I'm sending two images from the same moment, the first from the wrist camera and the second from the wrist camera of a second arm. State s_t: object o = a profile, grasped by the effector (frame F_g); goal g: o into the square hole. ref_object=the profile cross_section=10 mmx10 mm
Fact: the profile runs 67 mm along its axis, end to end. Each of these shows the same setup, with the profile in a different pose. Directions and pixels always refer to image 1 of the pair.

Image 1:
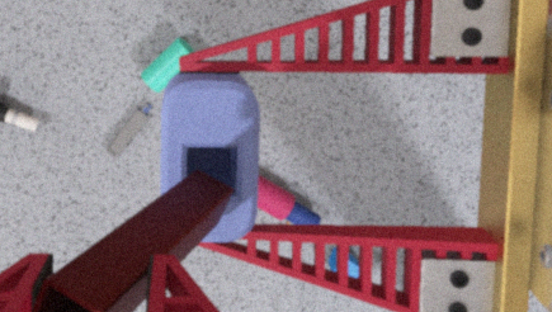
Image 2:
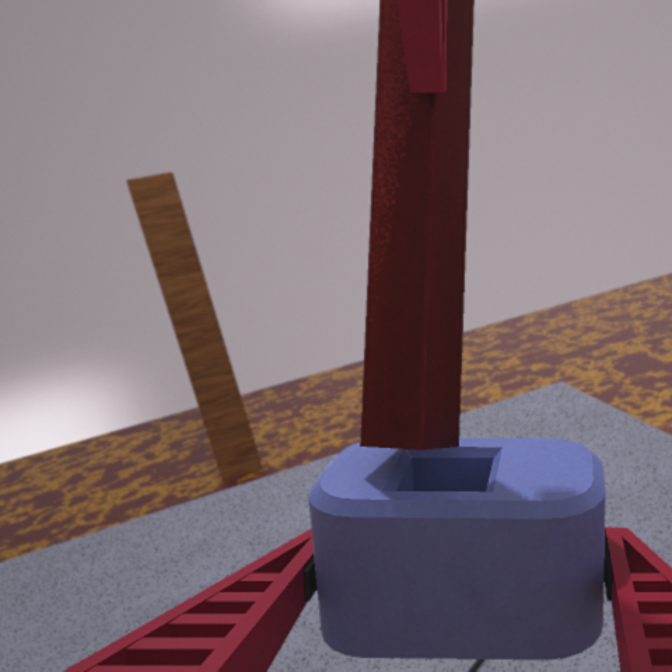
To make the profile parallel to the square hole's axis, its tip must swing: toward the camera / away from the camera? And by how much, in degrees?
4.1 degrees toward

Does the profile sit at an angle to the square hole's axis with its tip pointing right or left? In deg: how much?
19.6 degrees right

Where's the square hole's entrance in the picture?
(212, 173)

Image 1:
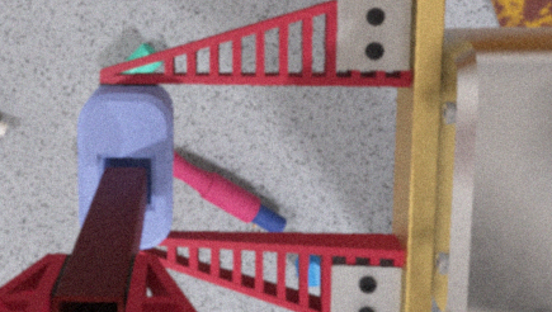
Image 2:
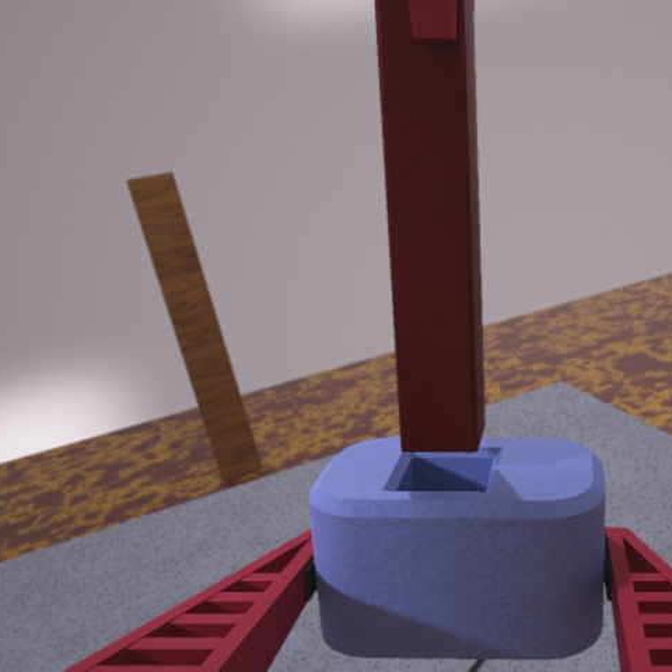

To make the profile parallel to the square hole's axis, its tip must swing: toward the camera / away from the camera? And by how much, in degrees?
0.0 degrees

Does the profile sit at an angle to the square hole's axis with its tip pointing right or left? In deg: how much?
0.0 degrees

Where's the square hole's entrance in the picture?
(126, 182)

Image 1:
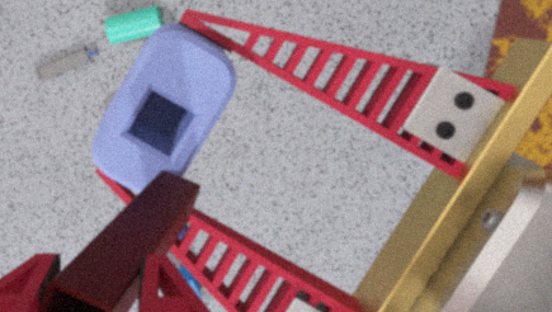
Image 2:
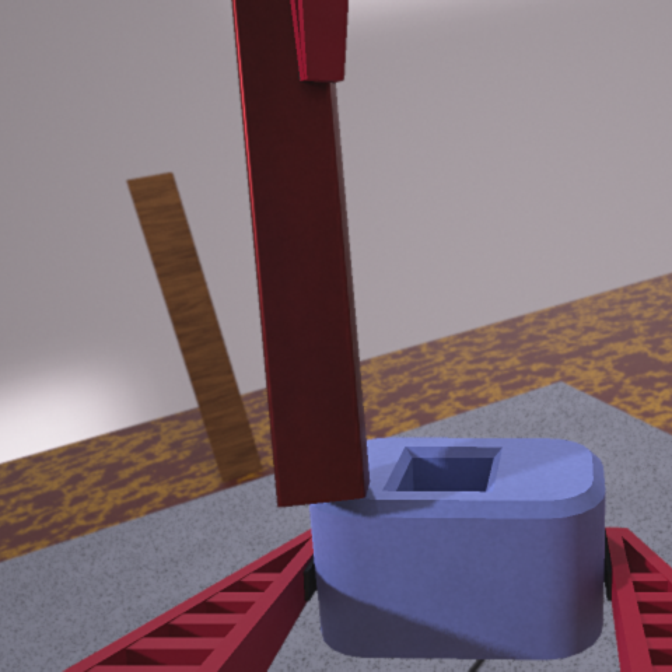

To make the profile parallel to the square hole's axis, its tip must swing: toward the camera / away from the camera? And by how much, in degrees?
3.0 degrees toward

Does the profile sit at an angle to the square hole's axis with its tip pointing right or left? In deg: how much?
13.5 degrees right

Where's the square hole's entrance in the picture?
(161, 124)

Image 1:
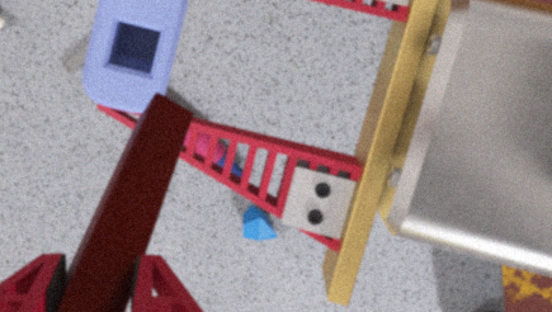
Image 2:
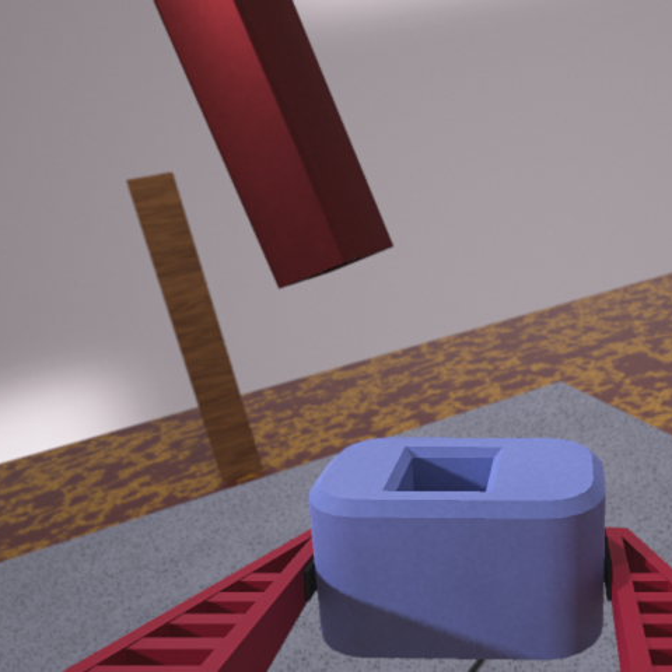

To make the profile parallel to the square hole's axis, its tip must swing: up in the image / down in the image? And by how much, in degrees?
18.8 degrees down

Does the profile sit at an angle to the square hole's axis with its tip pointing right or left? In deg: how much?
10.8 degrees right

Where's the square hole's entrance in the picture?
(134, 48)

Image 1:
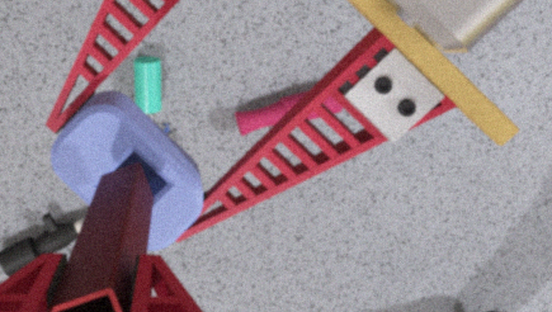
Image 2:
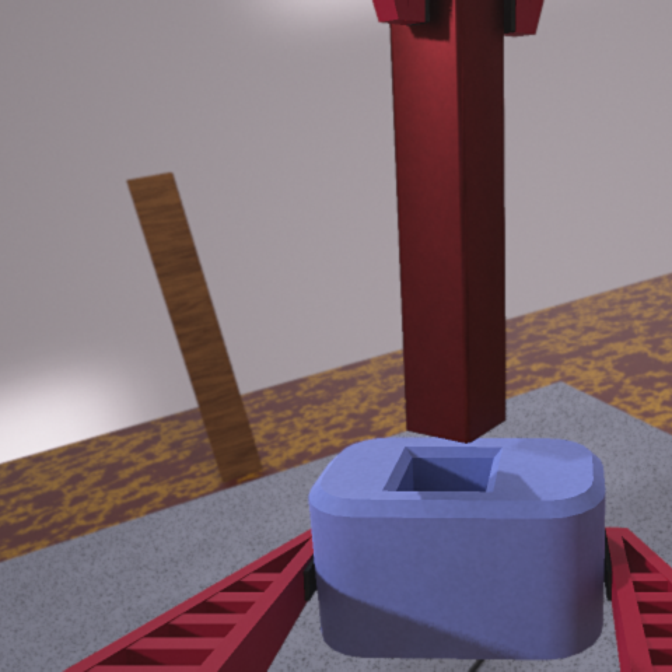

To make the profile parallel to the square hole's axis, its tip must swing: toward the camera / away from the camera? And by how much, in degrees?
0.0 degrees

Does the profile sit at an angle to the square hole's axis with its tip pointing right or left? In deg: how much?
0.9 degrees right

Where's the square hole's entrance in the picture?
(134, 184)
